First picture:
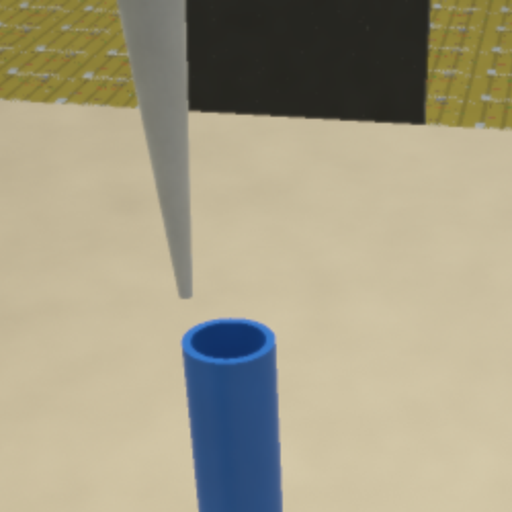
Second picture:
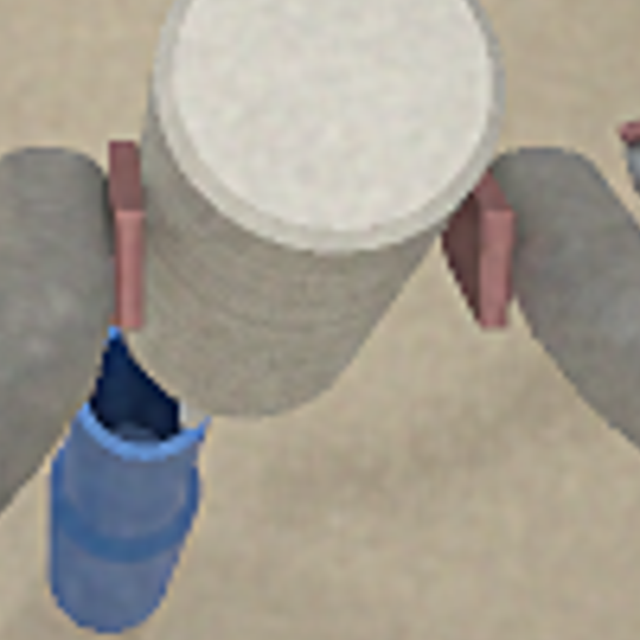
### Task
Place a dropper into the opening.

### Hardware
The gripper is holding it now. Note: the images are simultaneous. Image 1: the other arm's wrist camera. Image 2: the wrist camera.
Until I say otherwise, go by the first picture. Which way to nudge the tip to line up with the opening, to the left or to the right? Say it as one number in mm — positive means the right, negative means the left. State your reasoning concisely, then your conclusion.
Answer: Tip at (185, 295), opening at (228, 340)
Gap along the axis ≈ 9.0 mm
Pushed straight in, it lands at (191, 350)
Its miss has a component of 38.2 px to the left
Scale that way ≈ 6.48 px/mm
Offset = 38.2 / 6.48 = 5.9 mm
=> 5.9

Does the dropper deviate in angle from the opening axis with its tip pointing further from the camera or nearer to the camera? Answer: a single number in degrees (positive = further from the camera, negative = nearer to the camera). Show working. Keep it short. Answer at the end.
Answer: Tip at (185, 295)
30 mm back along its center line: (161, 85)
If it were straight, that would be at (165, 85)
The difference has a component of 0.5 px nearer to the camera
At about 2.41 px/mm, that's 0.5 / 2.41 = 0.2 mm
Its top leans asin(0.2 / 30) = 0° that way
=> 0

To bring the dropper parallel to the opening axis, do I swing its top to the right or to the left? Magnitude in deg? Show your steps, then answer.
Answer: Tip at (185, 295)
30 mm back along its center line: (161, 85)
If it were straight, that would be at (165, 85)
The difference has a component of 4.6 px to the left
At about 7.64 px/mm, that's 4.6 / 7.64 = 0.6 mm
Its top leans asin(0.6 / 30) = 1° that way, so its tip points to the right
=> right, 1 degree

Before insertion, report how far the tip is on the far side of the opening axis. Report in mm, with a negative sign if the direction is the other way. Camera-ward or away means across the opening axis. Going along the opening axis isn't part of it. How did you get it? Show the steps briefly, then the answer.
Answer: Tip at (185, 295), opening at (228, 340)
Gap along the axis ≈ 9.0 mm
Pushed straight in, it lands at (191, 350)
Its miss has a component of 7.8 px nearer to the camera
Scale that way ≈ 3.14 px/mm
Offset = 7.8 / 3.14 = 2.5 mm
=> -2.5
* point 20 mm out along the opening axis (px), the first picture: (219, 215)
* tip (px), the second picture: (190, 418)
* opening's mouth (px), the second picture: (144, 386)
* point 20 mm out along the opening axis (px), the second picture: (152, 342)
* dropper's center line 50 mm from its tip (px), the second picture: (236, 307)
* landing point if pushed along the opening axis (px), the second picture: (185, 435)
